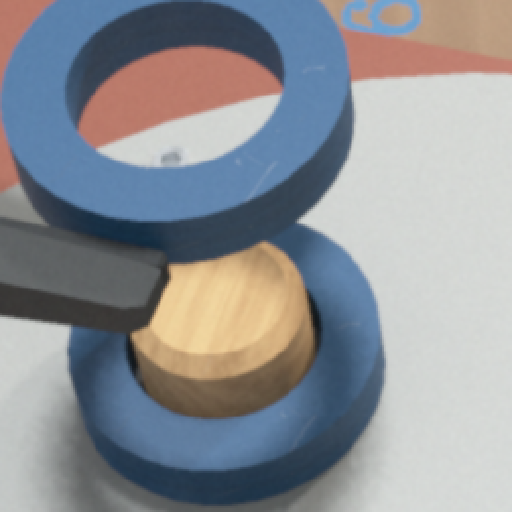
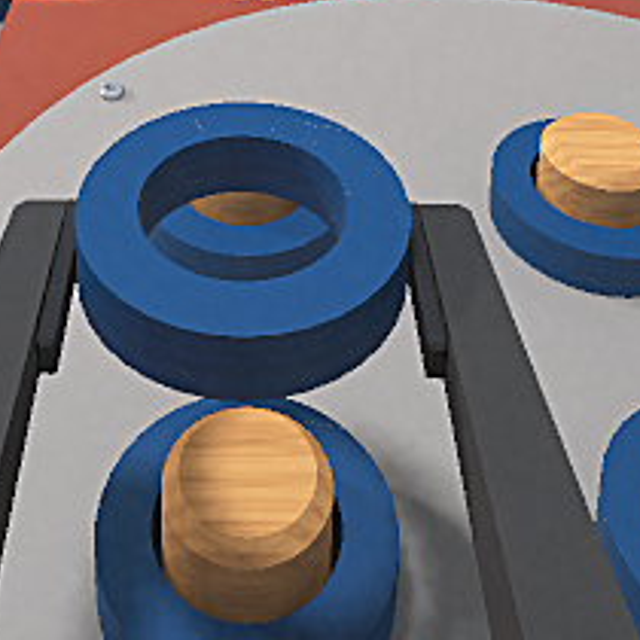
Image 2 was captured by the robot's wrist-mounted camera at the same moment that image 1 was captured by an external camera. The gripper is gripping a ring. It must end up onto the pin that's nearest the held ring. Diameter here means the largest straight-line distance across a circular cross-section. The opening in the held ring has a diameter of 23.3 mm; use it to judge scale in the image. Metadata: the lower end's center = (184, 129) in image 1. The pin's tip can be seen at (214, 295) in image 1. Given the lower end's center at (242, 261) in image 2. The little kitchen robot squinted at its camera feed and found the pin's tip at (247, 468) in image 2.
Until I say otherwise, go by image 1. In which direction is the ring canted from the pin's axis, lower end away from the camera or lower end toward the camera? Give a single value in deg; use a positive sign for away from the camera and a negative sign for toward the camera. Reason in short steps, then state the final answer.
Lower end at (184, 129)
10 mm back along its center line: (171, 69)
If it were straight, that would be at (171, 69)
The difference has a component of 0.0 px toward the camera
At about 7.14 px/mm, that's 0.0 / 7.14 = 0.0 mm
Its top leans asin(0.0 / 10) = 0° that way
=> 0
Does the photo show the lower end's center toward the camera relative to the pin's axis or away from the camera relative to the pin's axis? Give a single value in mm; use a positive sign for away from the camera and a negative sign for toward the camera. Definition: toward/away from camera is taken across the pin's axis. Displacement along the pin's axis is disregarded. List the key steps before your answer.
Image 1: lower end at (184, 129), pin at (214, 295)
Image 2: lower end at (242, 261), pin at (247, 468)
Let g be the gap along the axis, d the offset away from image 1's camera, and s the offset to the right in image 1
s ≈ 0.7 mm
In image 1 it looks 18.2 mm out along the axis: 0.6 g + 0.8 d = 18.2
In image 2 it looks 19.3 mm out along the axis: 0.65 g - 0.39 d + 0.65 s = 19.3
Solving: g = 29.4 mm, d = 0.7 mm
=> +0.7
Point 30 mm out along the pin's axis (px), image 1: (178, 131)
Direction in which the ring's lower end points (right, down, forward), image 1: [0.04, 0.64, 0.77]
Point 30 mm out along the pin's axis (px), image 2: (250, 260)
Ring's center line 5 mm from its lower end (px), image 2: (242, 224)
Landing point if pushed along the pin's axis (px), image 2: (240, 466)
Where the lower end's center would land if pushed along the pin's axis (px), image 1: (219, 289)
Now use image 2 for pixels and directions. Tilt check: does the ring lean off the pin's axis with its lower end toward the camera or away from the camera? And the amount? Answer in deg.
0°
